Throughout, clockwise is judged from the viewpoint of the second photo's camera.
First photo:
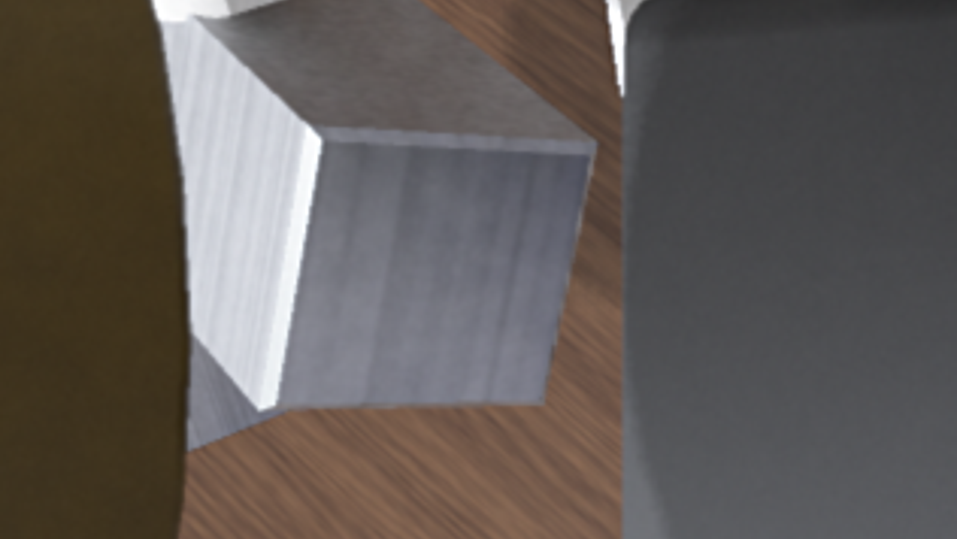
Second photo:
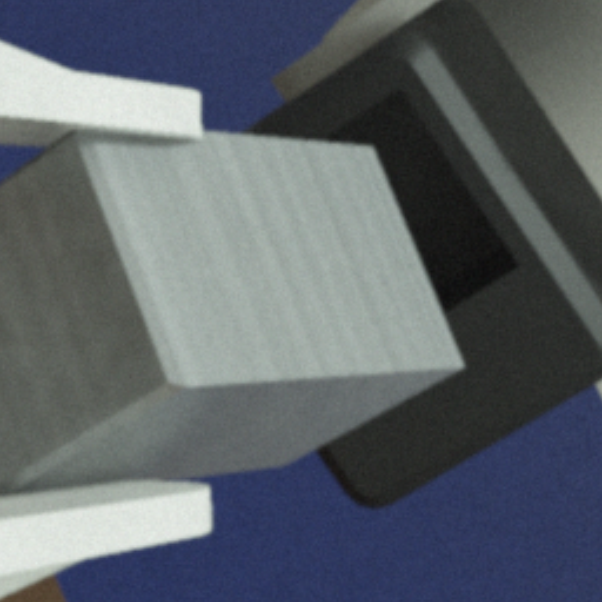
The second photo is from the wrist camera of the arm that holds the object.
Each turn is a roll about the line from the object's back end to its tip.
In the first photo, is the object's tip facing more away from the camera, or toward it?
toward
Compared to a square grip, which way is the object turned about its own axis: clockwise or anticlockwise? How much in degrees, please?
24.8° anticlockwise
